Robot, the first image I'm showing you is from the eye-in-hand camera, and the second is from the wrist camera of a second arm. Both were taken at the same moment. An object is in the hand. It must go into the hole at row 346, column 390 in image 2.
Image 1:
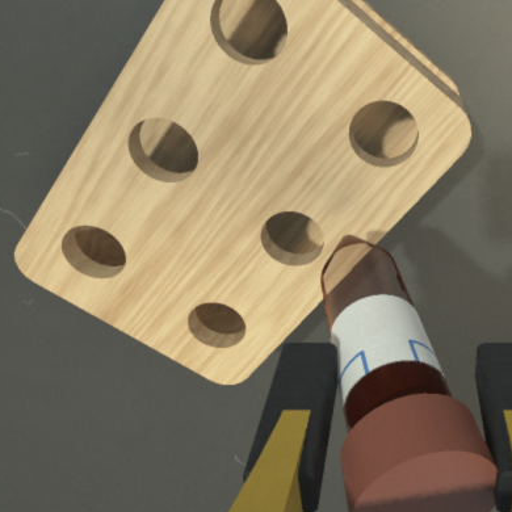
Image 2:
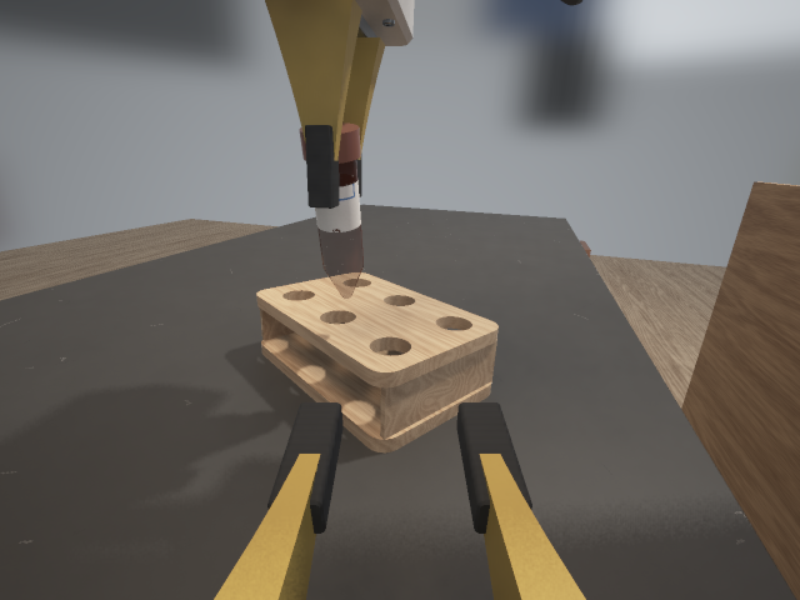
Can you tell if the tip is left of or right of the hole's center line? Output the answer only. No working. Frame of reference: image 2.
Left

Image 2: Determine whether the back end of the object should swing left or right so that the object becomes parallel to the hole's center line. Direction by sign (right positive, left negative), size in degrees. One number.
3

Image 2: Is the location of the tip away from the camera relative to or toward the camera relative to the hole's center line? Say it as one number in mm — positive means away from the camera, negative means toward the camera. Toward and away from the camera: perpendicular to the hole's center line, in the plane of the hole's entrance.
14

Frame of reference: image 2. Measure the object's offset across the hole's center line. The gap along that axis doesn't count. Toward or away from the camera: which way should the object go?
Toward the camera

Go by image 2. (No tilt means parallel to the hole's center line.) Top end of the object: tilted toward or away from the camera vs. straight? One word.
toward

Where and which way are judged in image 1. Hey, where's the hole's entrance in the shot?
[383, 134]

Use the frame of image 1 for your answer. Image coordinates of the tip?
[348, 242]

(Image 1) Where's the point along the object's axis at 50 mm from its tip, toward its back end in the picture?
[387, 370]

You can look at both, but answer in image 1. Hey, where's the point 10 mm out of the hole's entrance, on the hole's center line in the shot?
[382, 146]

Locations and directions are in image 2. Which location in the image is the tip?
[346, 296]

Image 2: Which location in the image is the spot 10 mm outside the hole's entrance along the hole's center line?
[391, 327]

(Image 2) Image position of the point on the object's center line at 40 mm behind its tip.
[339, 220]

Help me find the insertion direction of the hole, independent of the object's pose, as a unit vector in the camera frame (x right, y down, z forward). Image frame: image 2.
[-0.03, 0.94, 0.34]

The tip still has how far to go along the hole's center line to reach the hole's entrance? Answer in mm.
21 mm

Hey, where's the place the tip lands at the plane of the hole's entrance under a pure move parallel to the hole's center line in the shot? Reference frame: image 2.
[347, 333]

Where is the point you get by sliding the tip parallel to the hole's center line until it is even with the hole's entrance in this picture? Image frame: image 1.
[355, 208]

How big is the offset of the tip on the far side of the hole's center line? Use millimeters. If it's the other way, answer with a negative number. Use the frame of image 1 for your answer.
25
